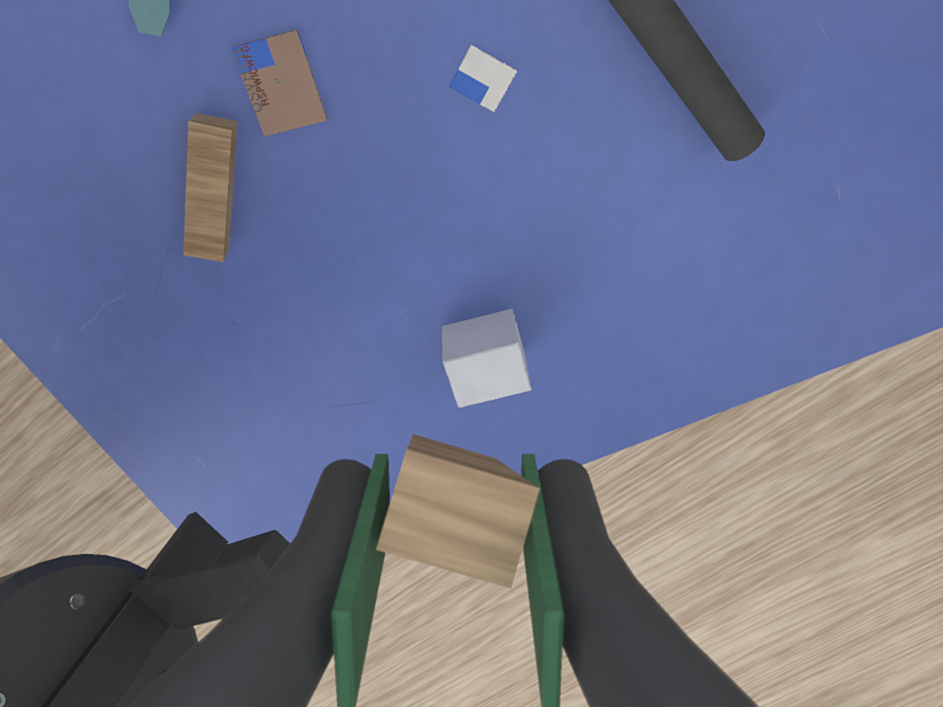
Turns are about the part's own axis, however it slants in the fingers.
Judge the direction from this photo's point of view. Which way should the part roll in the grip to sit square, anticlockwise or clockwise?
Anticlockwise
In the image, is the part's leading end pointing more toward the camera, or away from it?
Away
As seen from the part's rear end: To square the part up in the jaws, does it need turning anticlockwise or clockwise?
Anticlockwise
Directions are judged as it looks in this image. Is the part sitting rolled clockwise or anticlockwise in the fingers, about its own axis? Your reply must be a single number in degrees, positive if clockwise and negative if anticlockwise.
17
